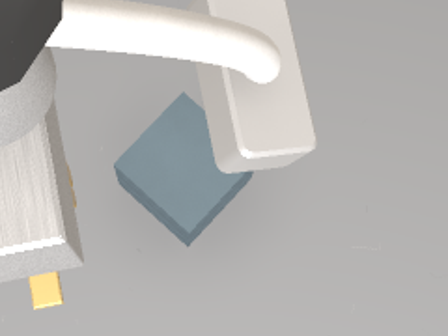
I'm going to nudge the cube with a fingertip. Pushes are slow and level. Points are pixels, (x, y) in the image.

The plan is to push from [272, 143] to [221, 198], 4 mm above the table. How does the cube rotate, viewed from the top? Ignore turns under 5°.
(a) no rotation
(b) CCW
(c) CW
c
